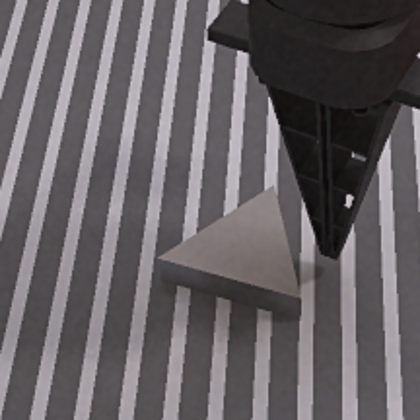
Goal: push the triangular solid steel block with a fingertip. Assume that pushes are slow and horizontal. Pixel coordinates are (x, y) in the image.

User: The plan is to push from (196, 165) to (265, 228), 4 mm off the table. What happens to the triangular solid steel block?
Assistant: It slides, and turns clockwise by about 20° (seen from above).
